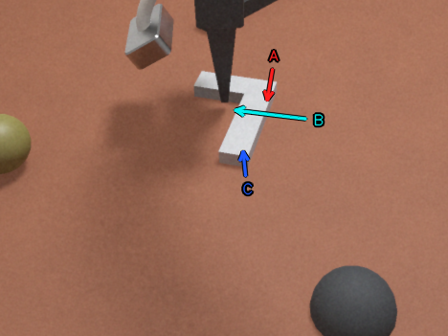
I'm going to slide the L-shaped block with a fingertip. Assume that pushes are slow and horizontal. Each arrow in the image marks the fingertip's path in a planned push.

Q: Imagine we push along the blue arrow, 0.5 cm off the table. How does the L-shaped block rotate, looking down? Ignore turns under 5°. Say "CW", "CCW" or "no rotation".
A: no rotation
